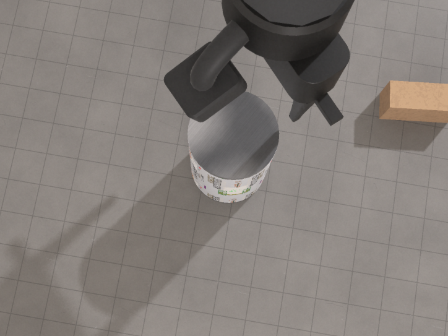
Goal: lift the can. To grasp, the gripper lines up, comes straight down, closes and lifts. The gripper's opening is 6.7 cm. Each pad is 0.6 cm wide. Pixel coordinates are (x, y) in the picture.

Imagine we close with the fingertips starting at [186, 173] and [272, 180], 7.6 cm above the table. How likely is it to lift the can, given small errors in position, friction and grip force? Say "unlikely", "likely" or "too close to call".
too close to call
